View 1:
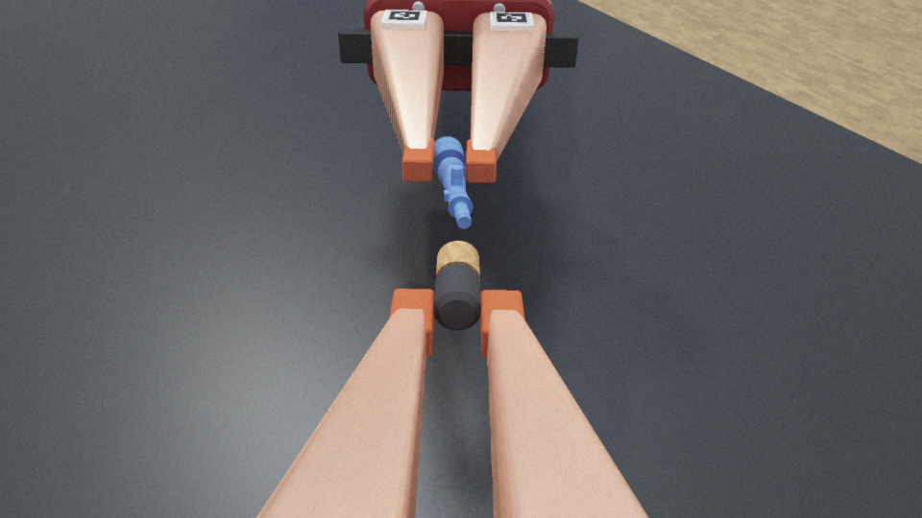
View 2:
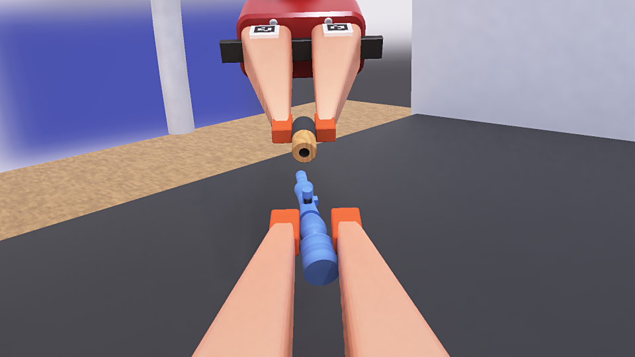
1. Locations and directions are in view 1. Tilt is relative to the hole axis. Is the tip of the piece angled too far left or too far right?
Too far right
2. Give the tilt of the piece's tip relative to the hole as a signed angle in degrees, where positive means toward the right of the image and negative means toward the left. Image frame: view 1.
+6.4°
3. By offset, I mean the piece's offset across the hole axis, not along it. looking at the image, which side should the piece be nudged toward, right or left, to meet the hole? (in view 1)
left
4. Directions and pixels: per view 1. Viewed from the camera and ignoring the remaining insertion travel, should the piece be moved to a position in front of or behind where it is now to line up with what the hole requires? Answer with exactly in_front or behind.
behind
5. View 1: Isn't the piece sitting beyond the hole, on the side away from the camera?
No
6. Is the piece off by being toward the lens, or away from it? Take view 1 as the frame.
Toward the lens, 1.0 mm.
